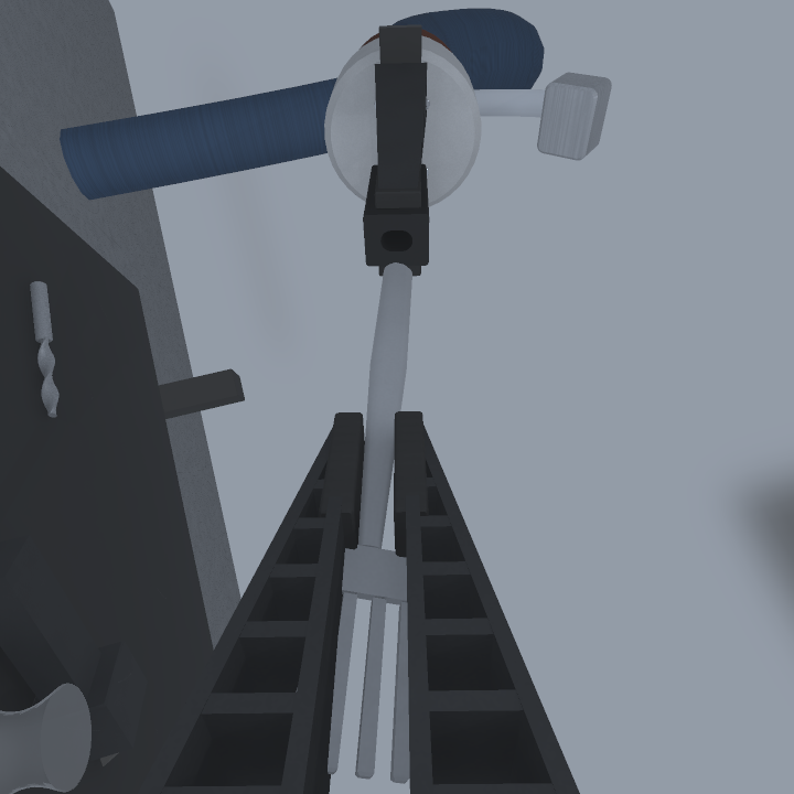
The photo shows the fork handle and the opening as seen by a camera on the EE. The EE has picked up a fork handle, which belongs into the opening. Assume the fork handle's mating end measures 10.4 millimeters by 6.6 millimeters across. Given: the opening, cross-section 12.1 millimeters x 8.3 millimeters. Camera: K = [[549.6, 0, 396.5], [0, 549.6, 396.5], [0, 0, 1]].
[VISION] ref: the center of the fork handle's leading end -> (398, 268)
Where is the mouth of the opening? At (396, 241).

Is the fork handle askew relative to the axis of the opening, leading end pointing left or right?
right
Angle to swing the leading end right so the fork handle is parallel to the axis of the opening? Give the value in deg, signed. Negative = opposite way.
-2
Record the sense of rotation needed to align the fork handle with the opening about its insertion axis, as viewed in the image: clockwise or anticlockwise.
anticlockwise
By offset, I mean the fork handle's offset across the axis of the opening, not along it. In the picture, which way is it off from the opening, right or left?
right
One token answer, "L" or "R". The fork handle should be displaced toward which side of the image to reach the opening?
L
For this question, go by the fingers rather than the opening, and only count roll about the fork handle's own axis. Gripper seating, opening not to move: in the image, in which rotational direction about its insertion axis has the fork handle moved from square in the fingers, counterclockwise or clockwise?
Clockwise
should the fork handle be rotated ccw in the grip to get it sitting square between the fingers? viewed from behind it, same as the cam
yes
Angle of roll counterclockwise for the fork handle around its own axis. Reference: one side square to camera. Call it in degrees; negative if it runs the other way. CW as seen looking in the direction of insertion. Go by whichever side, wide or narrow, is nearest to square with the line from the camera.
-7
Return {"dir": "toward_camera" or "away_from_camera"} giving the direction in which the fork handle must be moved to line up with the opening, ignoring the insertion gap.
{"dir": "toward_camera"}
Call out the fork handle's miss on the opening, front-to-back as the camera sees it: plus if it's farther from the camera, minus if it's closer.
+3 mm
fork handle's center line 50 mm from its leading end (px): (390, 349)
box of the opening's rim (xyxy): [380, 230, 412, 251]
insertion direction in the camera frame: [0.02, -0.65, 0.76]
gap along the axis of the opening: 15 mm
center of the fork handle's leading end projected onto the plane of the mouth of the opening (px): (399, 249)
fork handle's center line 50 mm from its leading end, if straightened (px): (395, 349)
